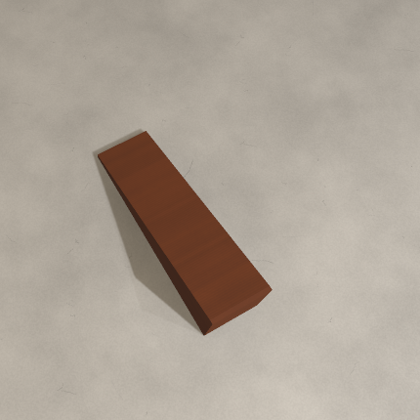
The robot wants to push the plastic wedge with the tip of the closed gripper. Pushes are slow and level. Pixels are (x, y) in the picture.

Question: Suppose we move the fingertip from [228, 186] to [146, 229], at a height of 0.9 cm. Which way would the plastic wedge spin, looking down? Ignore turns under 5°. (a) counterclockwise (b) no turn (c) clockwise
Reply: a
